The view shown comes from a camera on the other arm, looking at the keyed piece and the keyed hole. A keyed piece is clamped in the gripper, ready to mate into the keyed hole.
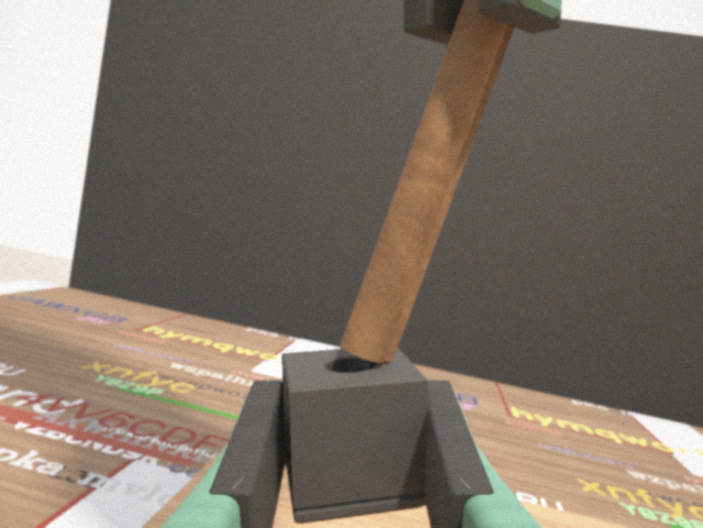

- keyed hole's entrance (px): (348,364)
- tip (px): (362,352)
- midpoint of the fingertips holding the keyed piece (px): (481,30)
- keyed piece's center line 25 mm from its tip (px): (410,221)
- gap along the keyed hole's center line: 2.2 mm
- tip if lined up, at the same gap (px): (348,352)
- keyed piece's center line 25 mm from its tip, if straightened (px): (360,213)
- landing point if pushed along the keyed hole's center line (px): (362,364)

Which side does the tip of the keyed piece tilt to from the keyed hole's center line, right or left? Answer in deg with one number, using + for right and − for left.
-21

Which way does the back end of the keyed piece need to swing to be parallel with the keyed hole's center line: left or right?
left

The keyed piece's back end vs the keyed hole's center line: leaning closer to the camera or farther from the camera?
farther
